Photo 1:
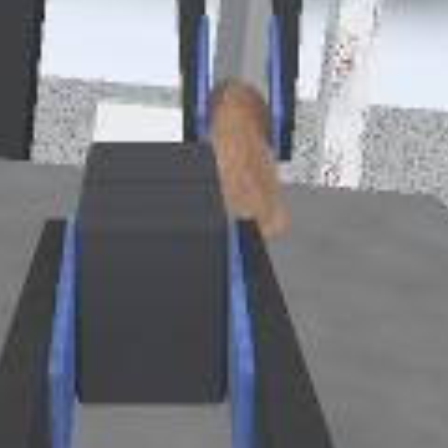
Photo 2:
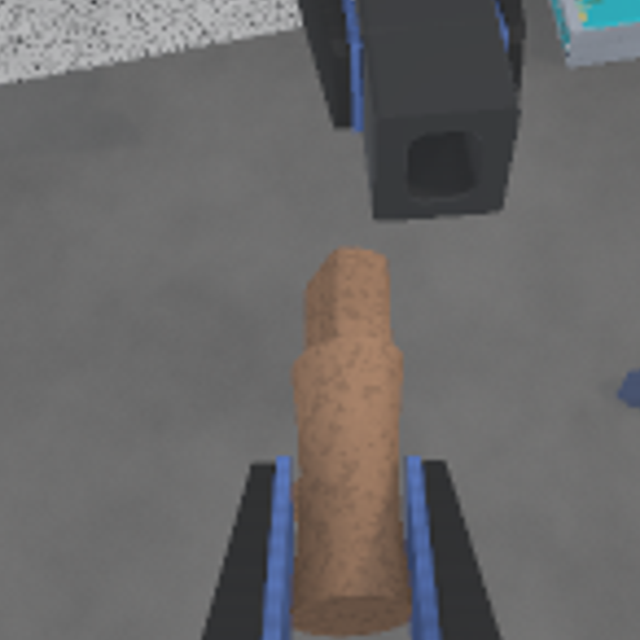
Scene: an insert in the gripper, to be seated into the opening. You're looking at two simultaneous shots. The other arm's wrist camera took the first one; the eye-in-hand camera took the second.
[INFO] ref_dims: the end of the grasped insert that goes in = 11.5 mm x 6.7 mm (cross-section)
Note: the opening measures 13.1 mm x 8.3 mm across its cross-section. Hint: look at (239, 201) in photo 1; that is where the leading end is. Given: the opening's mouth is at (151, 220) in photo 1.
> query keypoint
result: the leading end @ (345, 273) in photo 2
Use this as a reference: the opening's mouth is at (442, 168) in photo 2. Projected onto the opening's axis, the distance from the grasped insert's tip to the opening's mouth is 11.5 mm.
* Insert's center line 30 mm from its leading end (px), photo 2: (349, 545)
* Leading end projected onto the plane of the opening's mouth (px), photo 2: (336, 188)

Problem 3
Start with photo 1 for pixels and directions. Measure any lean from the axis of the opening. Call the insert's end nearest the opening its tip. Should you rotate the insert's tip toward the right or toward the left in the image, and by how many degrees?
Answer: Toward the right, 5°

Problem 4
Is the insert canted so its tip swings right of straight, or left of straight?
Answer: Left

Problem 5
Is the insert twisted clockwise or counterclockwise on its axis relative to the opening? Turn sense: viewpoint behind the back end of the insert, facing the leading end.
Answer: Clockwise
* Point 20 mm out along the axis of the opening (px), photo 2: (470, 322)

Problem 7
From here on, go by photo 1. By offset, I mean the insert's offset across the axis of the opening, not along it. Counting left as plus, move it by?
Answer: 12.0 mm

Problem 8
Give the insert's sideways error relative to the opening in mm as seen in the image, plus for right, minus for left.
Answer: +12.0 mm
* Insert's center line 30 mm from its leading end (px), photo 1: (238, 129)
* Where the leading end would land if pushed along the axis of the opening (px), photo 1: (247, 236)
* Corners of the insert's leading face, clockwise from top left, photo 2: (337, 243), (392, 255), (353, 301), (302, 291)

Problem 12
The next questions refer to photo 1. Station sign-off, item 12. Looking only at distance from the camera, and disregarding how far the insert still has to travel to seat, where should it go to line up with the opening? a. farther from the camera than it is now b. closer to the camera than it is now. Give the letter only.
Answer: b

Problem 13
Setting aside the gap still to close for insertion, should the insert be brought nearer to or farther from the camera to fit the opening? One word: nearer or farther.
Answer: nearer

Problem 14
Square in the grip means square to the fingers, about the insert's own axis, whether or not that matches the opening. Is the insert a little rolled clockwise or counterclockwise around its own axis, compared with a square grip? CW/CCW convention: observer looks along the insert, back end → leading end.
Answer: Clockwise
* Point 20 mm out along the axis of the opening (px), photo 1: (151, 163)

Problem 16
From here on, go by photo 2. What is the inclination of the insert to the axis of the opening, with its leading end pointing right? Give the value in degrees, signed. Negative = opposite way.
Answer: 5

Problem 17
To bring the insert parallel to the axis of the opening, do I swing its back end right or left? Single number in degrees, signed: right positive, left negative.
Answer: 5
